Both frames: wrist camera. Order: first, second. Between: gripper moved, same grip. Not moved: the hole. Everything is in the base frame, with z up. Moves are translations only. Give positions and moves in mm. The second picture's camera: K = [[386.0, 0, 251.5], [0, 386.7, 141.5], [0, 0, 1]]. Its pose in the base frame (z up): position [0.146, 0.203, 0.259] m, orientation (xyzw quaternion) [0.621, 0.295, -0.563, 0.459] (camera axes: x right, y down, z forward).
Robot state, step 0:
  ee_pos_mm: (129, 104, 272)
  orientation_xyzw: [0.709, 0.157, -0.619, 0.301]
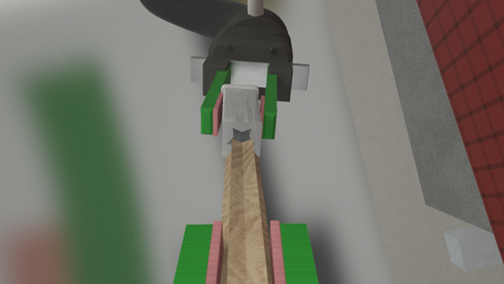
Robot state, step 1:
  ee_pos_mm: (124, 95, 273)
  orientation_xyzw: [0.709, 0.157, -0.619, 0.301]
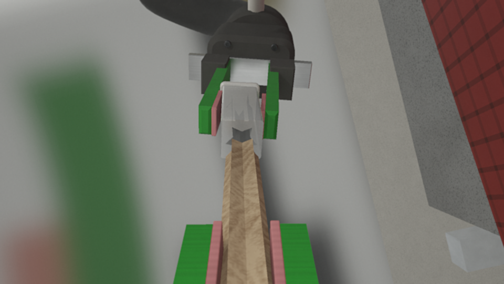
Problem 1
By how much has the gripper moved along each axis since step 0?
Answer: (-5, -9, 1)
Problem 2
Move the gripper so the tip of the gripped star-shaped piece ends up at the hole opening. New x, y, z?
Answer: (115, 88, 273)
